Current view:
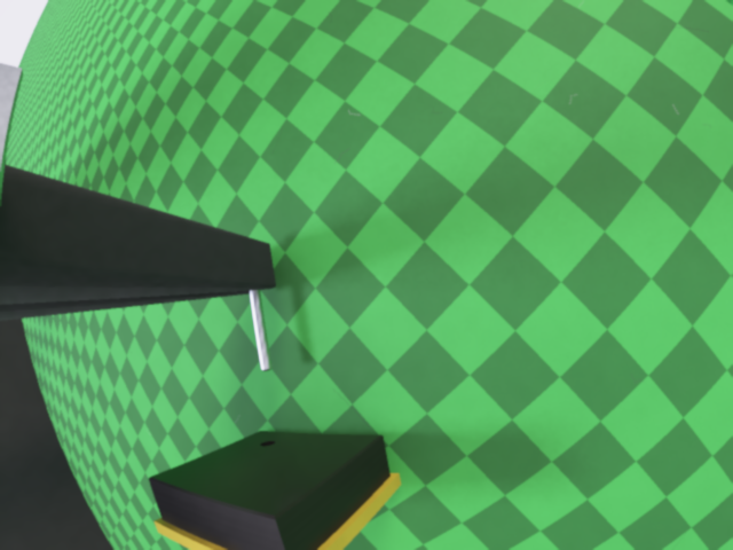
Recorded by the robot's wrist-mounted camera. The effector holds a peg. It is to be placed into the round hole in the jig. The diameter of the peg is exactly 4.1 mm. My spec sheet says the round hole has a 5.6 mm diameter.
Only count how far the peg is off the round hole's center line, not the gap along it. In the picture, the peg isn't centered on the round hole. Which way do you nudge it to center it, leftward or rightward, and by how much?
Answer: Leftward, 5 mm

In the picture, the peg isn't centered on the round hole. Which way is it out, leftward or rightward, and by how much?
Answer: Rightward, 5 mm

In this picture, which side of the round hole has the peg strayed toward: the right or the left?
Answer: It has strayed toward the right.
